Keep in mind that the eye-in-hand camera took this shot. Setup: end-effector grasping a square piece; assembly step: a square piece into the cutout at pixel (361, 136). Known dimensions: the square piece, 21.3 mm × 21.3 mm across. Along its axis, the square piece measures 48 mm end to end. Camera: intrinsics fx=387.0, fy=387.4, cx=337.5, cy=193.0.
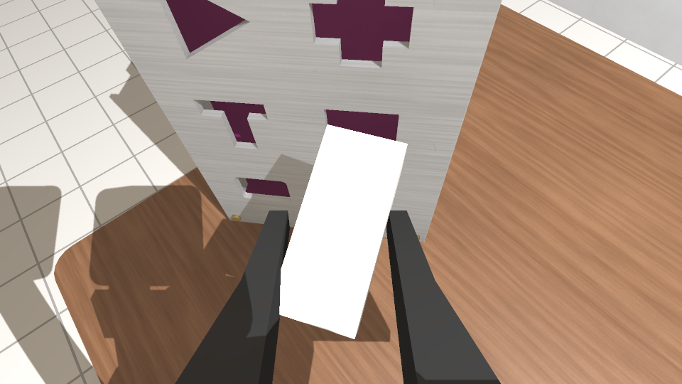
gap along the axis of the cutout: 18.7 mm

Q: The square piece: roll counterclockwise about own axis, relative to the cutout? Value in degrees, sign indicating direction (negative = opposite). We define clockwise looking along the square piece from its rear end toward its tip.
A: -2

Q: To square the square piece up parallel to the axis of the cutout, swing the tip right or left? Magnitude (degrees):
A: left, 8°

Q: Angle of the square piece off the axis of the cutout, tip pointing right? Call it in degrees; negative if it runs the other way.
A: 8

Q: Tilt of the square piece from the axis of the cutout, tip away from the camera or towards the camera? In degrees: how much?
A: towards, 19°
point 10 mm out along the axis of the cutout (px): (357, 159)
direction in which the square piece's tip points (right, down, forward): [0.28, -0.94, 0.20]
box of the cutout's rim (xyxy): [323, 109, 399, 160]
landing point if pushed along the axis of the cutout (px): (374, 100)

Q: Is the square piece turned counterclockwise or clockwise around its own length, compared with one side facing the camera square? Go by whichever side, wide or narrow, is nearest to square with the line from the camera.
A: counterclockwise

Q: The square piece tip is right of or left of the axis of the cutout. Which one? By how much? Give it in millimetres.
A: right, 2.5 mm

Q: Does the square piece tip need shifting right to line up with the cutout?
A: no

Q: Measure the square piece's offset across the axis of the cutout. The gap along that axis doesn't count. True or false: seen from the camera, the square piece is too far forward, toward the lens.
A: True

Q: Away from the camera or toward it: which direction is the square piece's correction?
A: Away from the camera.
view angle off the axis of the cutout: 50°
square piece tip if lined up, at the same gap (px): (354, 181)
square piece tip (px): (367, 148)
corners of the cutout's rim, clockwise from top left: (323, 109), (399, 114), (393, 160), (329, 155)
